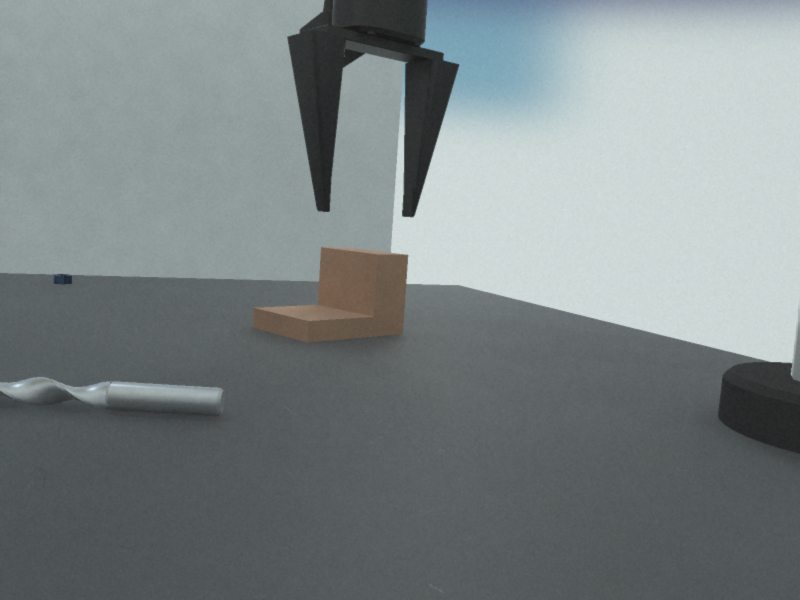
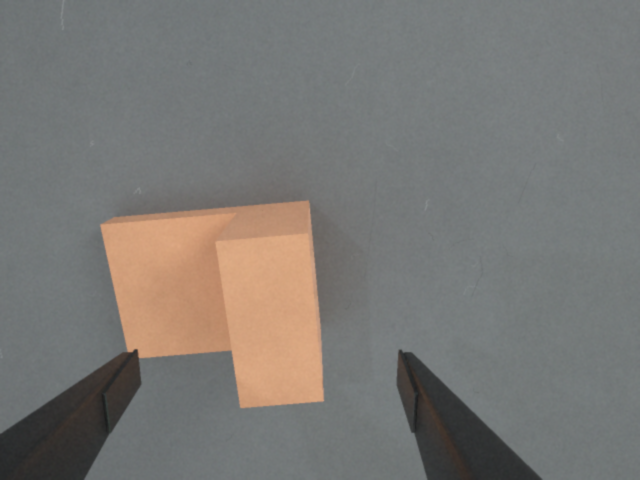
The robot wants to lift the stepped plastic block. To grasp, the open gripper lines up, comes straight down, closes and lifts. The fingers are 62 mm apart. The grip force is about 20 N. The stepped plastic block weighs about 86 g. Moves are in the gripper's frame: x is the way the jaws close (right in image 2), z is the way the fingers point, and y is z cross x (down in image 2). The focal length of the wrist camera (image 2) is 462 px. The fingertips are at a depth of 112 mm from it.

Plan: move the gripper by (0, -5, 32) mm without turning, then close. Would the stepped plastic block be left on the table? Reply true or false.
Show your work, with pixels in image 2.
Open fingertips: (175, 295) and (379, 296)
Their height above the table: 39 mm
Way in: clear.
The fingers overlap it by 10 mm from their tips.
Width at the pads: 25 mm
Once gripped, the pads press on it head-on.
Weight: about 86 g
Center of mass: (246, 290), 13 mm horizontally from the middle of where it's gripped
The pads can hold that.
Answer: false

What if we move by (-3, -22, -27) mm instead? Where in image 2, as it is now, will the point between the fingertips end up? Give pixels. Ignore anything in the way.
(233, 336)
